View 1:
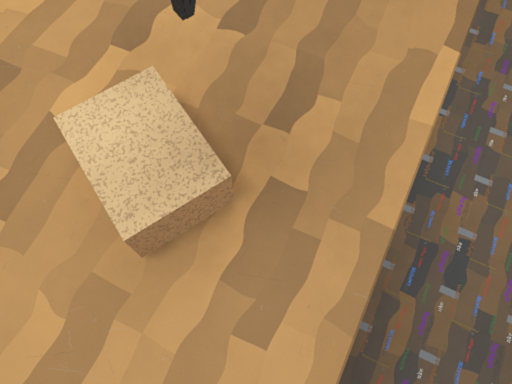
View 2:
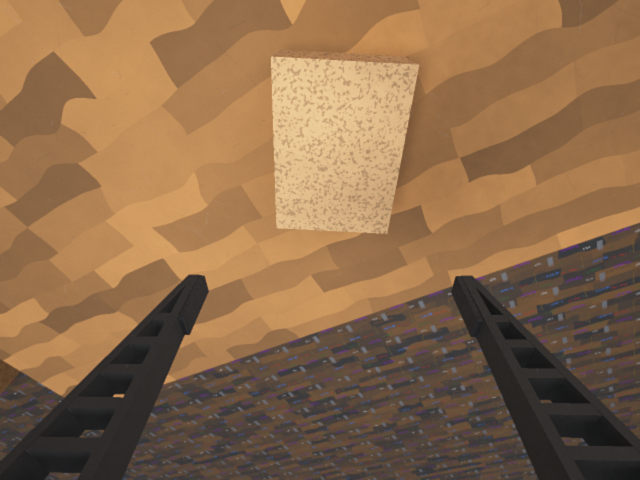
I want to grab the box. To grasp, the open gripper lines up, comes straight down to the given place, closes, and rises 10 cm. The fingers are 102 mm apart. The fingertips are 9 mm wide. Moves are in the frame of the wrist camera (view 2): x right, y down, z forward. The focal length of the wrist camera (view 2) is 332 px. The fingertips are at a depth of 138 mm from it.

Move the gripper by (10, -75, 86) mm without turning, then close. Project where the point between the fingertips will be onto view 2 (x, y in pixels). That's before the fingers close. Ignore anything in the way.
(340, 156)

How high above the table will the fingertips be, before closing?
39 mm

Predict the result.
It's held firmly, and lifts cleanly.

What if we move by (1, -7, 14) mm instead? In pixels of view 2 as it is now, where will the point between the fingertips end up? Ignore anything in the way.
(330, 263)

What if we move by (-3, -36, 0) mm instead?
(321, 197)

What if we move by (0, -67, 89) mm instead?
(325, 168)

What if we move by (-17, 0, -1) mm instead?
(287, 283)

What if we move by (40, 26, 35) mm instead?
(402, 324)

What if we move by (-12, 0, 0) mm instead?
(299, 283)

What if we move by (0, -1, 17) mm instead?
(327, 276)

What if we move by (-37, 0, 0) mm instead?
(238, 283)
